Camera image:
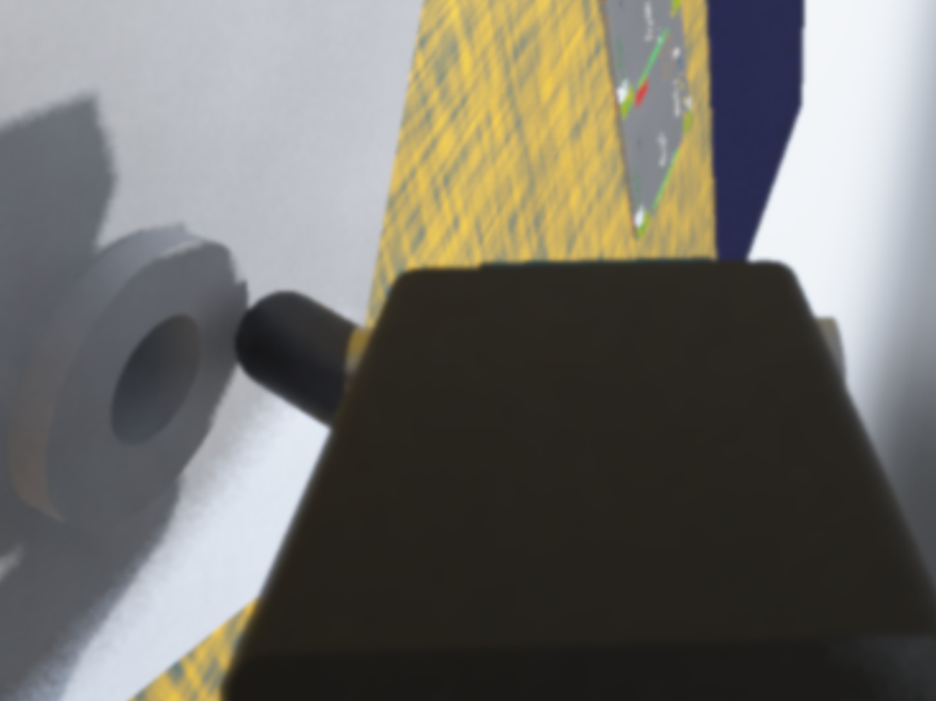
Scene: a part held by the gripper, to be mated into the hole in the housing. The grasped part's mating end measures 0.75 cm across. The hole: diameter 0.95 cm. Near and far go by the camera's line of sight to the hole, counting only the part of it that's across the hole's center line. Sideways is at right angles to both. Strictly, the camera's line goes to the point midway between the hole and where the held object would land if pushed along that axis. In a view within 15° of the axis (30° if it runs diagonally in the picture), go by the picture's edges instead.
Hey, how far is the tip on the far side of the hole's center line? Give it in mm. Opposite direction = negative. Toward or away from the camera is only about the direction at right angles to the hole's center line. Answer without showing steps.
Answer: 8.1
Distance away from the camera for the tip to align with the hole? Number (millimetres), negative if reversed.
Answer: -8.1
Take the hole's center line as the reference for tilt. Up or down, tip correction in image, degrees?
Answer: Down 8°
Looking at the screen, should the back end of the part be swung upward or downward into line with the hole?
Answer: upward
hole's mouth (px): (158, 379)
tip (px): (249, 319)
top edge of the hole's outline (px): (188, 316)
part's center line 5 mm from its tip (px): (293, 345)
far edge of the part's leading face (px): (259, 323)
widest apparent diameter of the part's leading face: 45 px
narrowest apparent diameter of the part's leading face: 21 px
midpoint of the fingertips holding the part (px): (600, 454)
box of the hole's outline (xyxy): [110, 315, 201, 445]
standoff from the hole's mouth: 0.3 mm
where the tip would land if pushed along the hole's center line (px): (247, 318)
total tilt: 8 degrees
